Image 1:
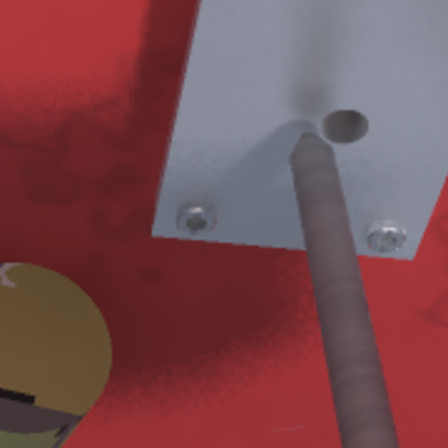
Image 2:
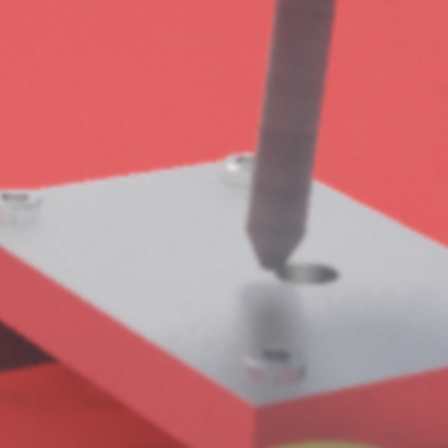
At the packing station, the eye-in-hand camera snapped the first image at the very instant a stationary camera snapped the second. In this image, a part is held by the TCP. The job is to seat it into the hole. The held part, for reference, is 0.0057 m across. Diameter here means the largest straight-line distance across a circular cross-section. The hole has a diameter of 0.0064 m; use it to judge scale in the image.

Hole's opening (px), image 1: (344, 126)
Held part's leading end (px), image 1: (307, 136)
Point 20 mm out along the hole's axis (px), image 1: (351, 252)
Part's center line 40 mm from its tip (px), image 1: (365, 421)
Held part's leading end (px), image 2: (270, 268)
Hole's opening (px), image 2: (306, 273)
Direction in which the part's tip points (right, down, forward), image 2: [-0.14, 0.97, 0.20]
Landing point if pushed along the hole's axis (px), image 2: (269, 284)
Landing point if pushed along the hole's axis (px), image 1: (307, 127)

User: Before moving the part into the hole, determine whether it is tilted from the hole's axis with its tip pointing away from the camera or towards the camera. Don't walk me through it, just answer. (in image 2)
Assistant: Towards

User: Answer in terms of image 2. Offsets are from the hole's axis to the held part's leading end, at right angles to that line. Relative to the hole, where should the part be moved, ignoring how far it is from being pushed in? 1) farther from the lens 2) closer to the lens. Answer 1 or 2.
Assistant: 1

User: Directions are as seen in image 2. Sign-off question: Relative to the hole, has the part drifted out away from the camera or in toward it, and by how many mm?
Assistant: In toward the camera, 3 mm

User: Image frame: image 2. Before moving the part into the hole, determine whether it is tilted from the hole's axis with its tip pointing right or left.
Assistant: Left

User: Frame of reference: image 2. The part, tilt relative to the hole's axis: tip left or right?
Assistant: Left

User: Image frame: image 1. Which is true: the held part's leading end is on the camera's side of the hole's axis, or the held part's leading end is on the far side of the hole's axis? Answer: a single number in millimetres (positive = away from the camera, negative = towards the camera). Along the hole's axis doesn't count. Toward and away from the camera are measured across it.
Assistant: 0
